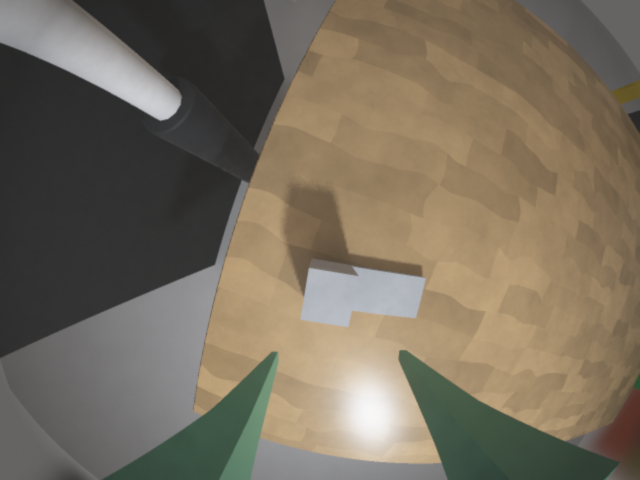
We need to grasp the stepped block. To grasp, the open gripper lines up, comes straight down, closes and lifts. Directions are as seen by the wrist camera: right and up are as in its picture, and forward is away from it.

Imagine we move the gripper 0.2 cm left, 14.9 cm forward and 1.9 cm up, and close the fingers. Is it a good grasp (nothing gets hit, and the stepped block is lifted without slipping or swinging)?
Yes

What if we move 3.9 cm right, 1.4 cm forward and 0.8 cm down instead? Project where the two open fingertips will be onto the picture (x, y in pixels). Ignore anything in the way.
[348, 357] and [447, 349]

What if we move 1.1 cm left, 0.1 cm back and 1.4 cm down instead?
[259, 377] and [377, 378]

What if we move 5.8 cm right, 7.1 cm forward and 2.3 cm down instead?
[363, 342] and [435, 337]

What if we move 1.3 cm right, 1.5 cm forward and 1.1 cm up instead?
[304, 328] and [413, 325]
